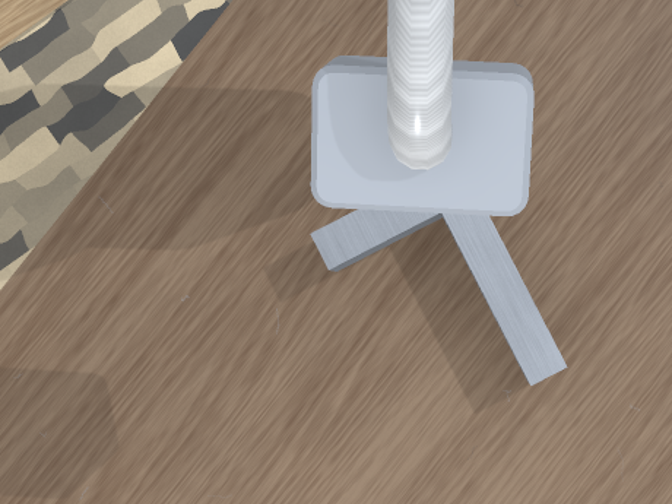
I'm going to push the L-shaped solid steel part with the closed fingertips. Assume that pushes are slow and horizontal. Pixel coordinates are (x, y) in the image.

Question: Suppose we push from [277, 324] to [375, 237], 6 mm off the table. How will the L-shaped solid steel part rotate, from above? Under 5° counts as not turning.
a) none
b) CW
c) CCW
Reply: b
